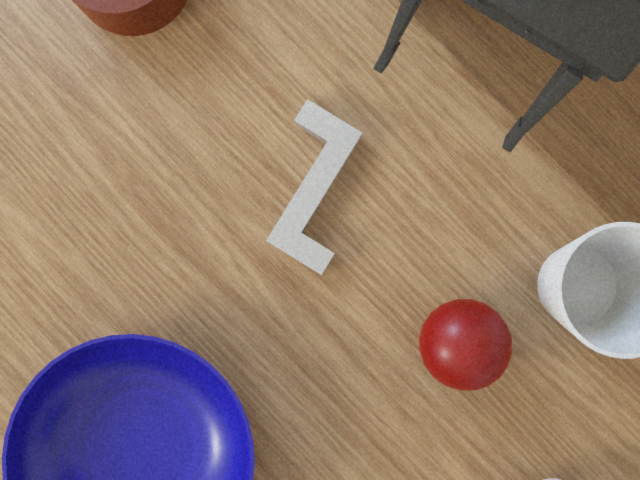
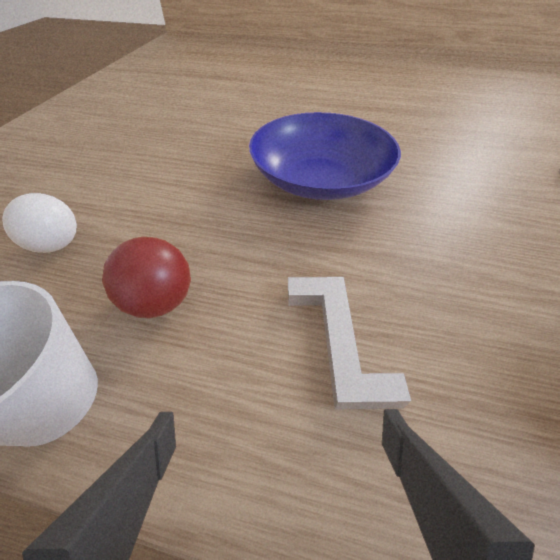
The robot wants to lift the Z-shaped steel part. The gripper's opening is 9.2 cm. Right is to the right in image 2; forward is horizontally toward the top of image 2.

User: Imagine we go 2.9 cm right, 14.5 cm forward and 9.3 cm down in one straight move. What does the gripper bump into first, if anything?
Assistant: The table
